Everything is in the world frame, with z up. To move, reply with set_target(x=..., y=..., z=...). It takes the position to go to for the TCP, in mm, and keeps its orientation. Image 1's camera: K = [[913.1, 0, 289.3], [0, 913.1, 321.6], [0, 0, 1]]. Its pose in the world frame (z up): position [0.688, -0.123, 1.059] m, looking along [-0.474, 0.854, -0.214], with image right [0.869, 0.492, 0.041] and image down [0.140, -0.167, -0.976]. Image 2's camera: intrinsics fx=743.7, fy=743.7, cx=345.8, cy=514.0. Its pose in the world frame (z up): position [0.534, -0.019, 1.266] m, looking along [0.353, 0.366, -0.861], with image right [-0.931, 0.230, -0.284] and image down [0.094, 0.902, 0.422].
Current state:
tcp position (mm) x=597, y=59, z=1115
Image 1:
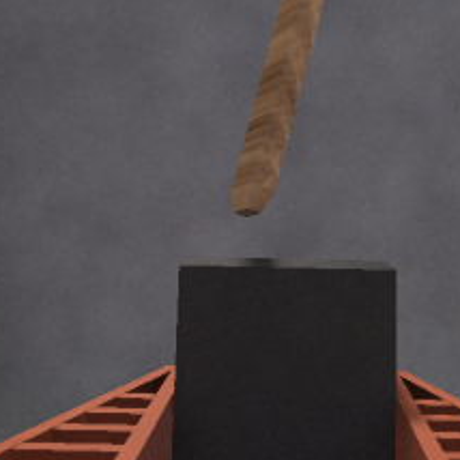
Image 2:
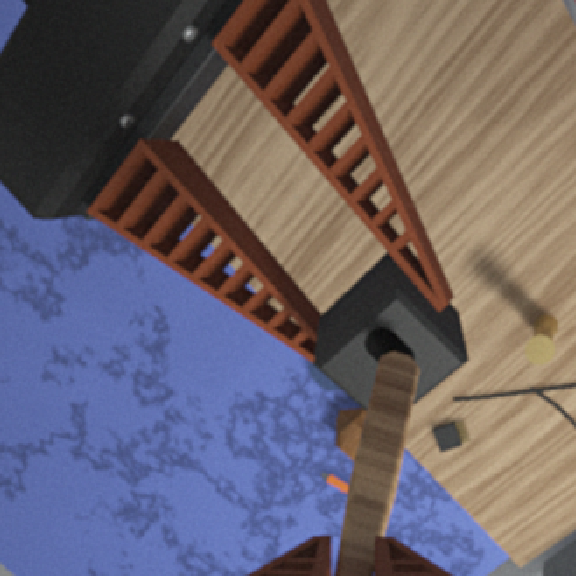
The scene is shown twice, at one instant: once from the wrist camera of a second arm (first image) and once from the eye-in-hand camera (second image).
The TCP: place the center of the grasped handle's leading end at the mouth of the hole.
set_target(x=603, y=58, z=1105)
